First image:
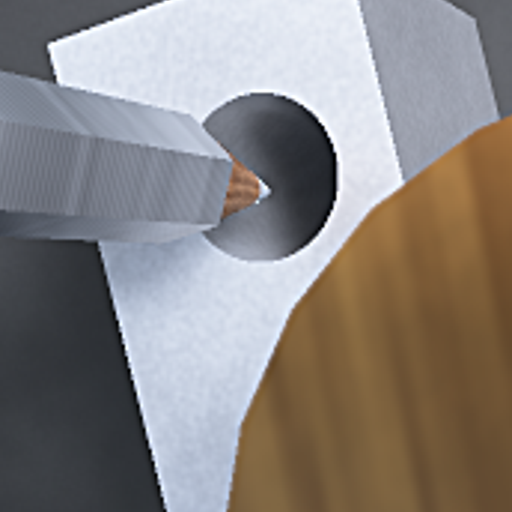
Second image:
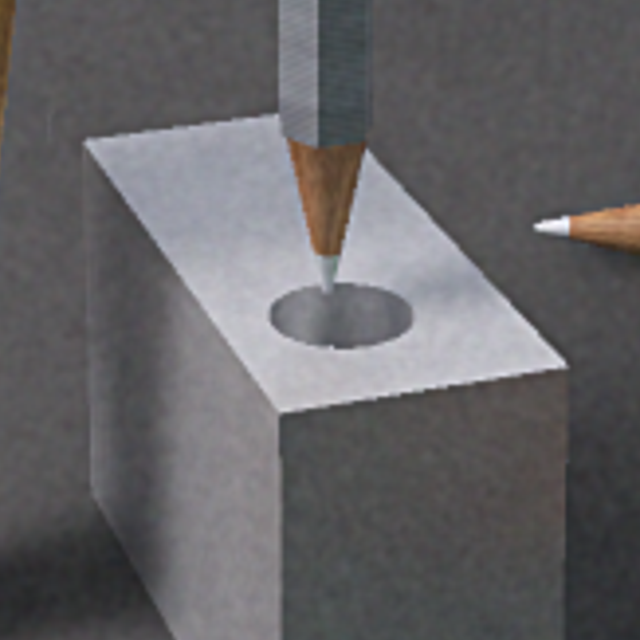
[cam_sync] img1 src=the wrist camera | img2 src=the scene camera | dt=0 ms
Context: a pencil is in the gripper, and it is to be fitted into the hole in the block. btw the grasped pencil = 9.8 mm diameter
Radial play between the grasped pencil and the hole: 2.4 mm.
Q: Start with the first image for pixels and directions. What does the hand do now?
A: It's lined up and straight, so push it straight in.
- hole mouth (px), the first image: (259, 178)
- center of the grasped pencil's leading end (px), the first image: (264, 191)
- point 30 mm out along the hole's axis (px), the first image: (93, 151)
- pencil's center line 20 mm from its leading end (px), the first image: (161, 177)
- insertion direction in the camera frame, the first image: [0.32, -0.10, 0.94]
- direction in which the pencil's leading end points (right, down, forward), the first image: [0.32, -0.10, 0.94]
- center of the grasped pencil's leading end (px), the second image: (327, 290)
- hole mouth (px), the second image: (341, 315)
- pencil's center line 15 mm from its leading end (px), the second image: (327, 151)
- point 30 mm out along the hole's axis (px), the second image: (341, 33)
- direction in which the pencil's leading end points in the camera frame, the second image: [0.02, 0.96, 0.26]
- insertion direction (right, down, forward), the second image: [0.02, 0.96, 0.27]
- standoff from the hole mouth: 2 mm
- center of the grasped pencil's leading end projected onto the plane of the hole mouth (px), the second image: (327, 309)
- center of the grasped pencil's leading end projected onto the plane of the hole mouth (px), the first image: (273, 192)
